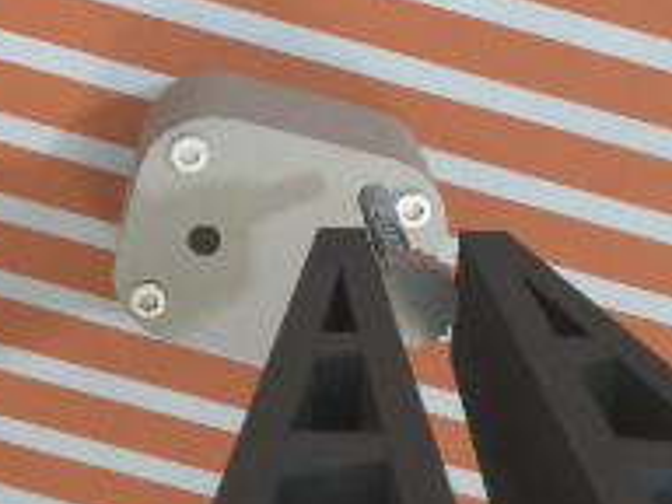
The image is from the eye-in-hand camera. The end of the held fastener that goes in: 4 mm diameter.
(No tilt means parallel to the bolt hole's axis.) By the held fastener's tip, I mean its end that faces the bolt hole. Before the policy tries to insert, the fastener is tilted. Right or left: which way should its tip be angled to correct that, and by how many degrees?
Right, 1.6 degrees
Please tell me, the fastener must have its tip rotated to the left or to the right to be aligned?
To the right.
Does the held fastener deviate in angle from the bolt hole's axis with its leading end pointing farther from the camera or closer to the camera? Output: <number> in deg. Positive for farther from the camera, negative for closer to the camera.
-0.9
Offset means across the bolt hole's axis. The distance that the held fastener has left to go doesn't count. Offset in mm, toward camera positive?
7.2 mm
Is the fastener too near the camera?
Yes
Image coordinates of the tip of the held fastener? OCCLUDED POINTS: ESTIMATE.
[373, 197]
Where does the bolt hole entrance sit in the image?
[204, 240]
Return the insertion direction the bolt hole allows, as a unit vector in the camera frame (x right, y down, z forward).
[0.06, -0.33, 0.94]
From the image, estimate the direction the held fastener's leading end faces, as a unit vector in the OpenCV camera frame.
[0.03, -0.34, 0.94]
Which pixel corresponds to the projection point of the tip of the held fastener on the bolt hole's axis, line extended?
[204, 274]
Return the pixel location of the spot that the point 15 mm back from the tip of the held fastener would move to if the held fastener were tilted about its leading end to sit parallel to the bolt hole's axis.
[389, 250]
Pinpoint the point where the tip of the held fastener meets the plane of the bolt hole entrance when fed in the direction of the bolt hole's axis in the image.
[364, 167]
